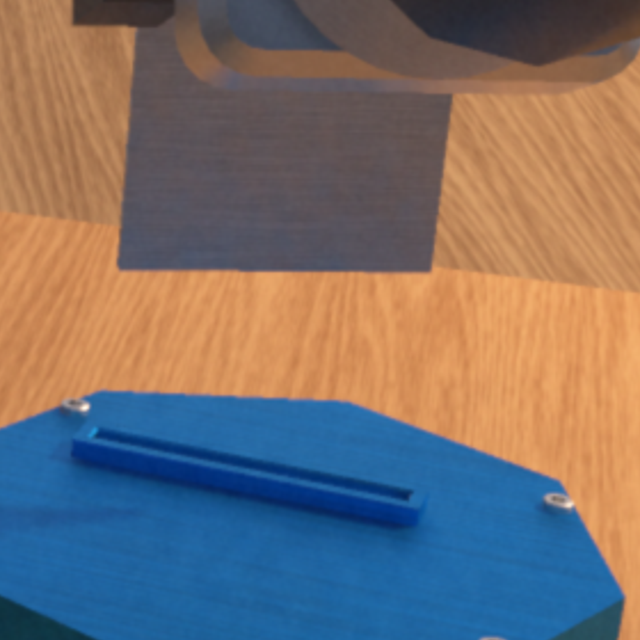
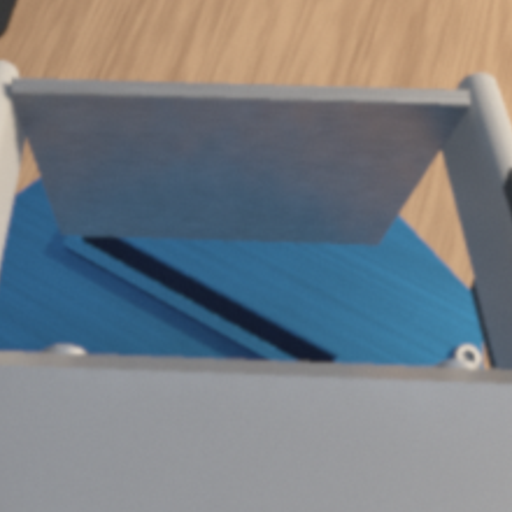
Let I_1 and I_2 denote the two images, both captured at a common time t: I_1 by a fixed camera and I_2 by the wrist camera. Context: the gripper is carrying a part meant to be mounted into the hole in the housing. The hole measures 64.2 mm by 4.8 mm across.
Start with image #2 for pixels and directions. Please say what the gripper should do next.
Twist the part 27° clockwise, as seen from its top. Shift the part 1.5 mm left and 2.9 mm down in the image. Then slide it straight in.
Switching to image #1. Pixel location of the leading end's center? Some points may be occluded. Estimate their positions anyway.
(274, 269)
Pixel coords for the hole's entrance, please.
(249, 463)
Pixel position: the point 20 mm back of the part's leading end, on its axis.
(284, 171)
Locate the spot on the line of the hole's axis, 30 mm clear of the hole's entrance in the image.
(265, 321)
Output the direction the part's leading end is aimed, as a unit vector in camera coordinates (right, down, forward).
[-0.06, 0.92, 0.38]
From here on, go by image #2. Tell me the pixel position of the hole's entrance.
(204, 295)
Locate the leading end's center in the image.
(218, 234)
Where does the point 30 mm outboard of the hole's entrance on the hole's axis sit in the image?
(209, 262)
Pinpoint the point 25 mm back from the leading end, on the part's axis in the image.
(224, 192)
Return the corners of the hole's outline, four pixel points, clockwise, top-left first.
(90, 222), (335, 356), (326, 375), (79, 239)
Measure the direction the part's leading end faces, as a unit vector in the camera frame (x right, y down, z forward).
[0.02, 0.45, 0.89]
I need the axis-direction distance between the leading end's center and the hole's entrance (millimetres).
39.6
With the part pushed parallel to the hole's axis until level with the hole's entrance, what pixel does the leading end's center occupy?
(210, 283)
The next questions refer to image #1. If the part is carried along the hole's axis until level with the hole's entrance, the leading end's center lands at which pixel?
(253, 457)
